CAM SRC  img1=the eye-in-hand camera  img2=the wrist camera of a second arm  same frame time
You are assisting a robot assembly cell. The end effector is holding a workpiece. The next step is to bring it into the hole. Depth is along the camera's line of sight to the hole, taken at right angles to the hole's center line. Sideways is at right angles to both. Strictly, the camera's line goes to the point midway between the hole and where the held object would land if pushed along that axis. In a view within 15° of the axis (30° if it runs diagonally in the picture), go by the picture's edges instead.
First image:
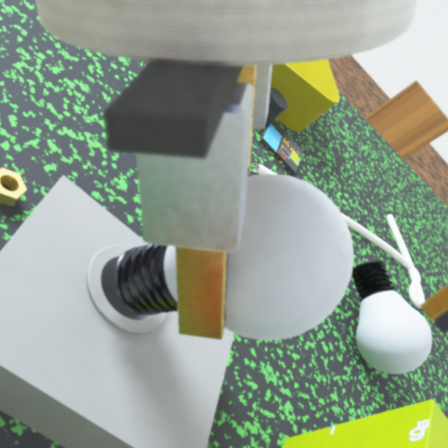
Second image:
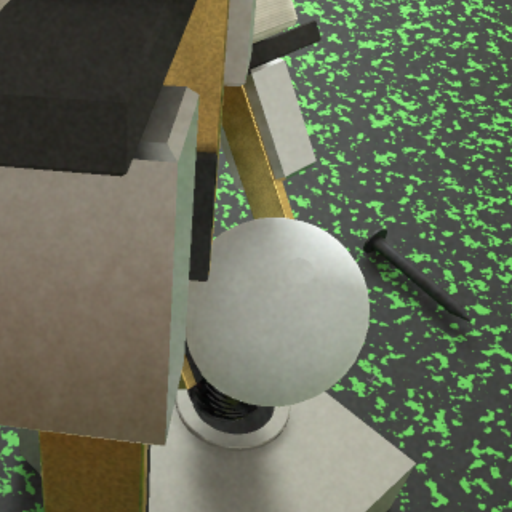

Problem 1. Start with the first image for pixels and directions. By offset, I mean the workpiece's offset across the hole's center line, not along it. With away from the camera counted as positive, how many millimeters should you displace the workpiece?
4.8 mm
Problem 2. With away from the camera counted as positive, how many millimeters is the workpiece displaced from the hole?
-4.8 mm
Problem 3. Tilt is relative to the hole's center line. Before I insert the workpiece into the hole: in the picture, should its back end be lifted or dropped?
Lifted
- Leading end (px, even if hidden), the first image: [137, 282]
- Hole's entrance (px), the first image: [131, 287]
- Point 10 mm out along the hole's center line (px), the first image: [146, 276]
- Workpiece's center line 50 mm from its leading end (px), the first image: [250, 260]
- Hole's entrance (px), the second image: [233, 399]
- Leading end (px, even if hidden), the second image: [224, 385]
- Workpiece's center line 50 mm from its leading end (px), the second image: [266, 322]
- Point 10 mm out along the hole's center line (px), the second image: [238, 381]
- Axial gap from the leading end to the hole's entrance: 9.6 mm
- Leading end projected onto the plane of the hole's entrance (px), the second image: [219, 402]
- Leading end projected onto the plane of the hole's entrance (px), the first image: [123, 292]
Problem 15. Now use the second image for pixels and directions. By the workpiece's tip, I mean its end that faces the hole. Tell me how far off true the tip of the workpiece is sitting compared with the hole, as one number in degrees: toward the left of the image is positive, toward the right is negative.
8°
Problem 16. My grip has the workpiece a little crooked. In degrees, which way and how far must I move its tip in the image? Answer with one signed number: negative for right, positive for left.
-8°
